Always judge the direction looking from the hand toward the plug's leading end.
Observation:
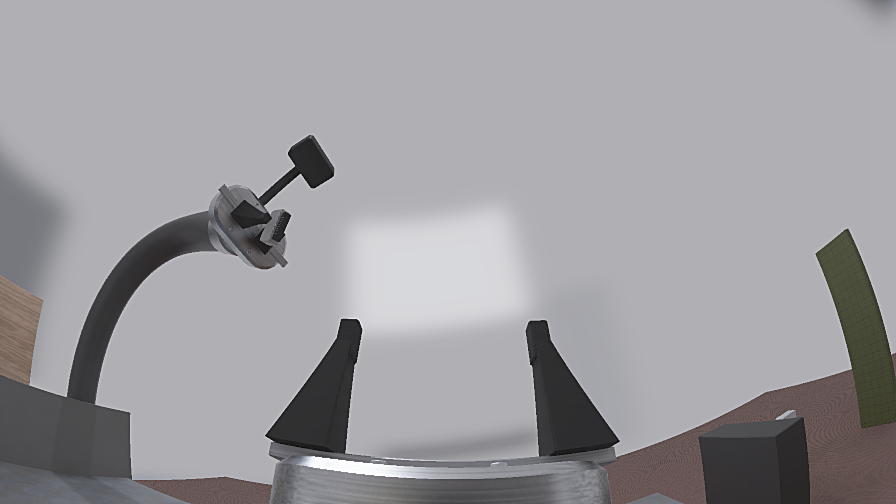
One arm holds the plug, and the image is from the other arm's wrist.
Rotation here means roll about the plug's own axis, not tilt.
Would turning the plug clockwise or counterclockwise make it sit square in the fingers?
counterclockwise

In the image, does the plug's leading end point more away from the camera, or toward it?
toward

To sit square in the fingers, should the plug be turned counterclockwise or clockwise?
counterclockwise
